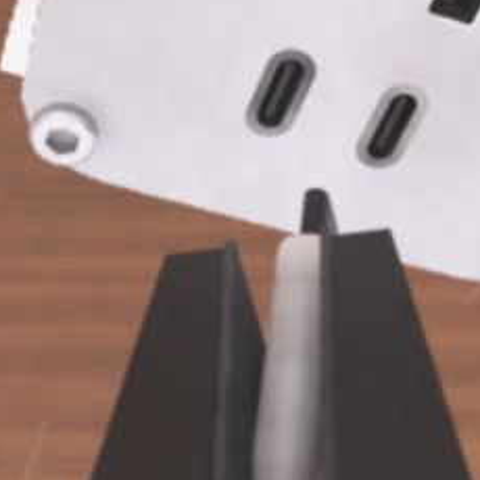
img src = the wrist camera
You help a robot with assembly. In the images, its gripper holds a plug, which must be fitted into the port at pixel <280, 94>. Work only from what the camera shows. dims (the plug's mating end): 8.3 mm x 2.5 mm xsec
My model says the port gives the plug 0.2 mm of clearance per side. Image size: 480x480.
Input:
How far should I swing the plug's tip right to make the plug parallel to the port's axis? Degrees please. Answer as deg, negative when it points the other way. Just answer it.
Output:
-8

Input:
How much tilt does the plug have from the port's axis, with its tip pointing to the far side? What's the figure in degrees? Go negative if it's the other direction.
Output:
-15

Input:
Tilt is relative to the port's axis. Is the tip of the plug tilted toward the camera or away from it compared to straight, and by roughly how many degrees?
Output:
Toward the camera, 15°

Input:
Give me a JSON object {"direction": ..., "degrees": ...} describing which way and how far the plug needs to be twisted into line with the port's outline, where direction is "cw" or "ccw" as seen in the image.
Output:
{"direction": "cw", "degrees": 31}

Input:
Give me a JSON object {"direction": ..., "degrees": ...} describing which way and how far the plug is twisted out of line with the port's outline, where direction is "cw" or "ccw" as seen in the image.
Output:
{"direction": "ccw", "degrees": 31}

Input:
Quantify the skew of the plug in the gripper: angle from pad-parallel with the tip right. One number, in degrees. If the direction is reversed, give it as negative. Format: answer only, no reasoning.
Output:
7

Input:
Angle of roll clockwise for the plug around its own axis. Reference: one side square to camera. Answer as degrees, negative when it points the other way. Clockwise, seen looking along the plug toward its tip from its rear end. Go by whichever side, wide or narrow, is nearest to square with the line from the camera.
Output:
-13

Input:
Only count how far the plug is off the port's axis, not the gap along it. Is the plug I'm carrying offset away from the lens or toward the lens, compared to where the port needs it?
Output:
It's offset away from the lens.
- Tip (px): (321, 210)
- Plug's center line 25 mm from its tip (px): (297, 443)
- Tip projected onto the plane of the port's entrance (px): (317, 152)
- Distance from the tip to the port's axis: 8.3 mm
